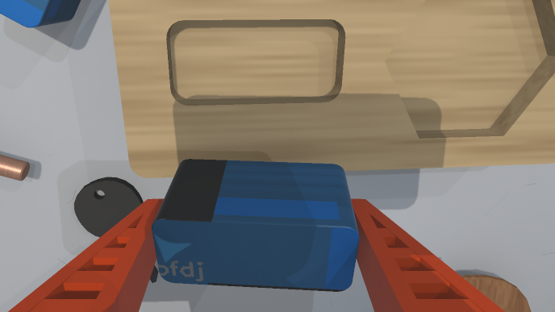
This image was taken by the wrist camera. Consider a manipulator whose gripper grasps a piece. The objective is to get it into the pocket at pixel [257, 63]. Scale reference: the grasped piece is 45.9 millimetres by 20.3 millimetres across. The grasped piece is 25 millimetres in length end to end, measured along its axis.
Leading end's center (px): (260, 191)
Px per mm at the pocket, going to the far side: 3.6
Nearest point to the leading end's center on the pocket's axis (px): (260, 70)
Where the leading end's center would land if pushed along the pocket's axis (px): (257, 174)
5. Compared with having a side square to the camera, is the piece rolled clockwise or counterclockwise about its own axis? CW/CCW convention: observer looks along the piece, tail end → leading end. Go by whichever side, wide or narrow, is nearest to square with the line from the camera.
Counterclockwise
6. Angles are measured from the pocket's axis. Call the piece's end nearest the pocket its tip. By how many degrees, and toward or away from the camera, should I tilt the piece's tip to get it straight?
6 degrees, away from the camera.
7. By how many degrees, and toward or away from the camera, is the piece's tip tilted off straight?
6 degrees, toward the camera.
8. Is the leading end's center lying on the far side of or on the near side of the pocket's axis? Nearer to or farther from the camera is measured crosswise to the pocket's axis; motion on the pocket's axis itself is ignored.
Far side
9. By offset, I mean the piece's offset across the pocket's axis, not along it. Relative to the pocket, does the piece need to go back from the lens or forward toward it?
Forward toward the lens, 33.3 mm.
